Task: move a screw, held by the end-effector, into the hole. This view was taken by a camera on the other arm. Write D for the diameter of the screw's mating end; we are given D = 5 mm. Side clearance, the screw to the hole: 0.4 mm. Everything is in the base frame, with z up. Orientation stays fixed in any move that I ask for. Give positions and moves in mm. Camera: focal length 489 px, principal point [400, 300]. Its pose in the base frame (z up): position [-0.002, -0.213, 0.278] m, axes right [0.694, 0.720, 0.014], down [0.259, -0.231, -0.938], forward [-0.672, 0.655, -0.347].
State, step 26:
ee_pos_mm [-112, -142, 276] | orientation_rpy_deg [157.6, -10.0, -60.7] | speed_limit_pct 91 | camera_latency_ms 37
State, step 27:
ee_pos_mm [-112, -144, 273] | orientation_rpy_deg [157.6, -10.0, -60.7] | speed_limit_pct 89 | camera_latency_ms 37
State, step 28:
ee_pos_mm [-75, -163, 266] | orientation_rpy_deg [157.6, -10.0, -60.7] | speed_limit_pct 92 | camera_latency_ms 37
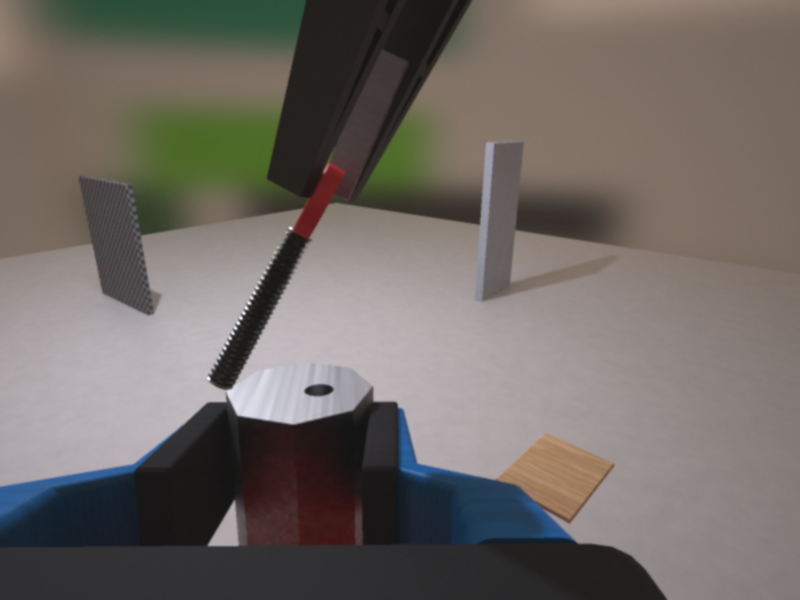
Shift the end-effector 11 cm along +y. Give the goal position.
[-75, -53, 266]

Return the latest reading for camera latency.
37 ms

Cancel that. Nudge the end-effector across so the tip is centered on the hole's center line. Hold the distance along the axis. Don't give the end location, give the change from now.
[3, 19, -1]
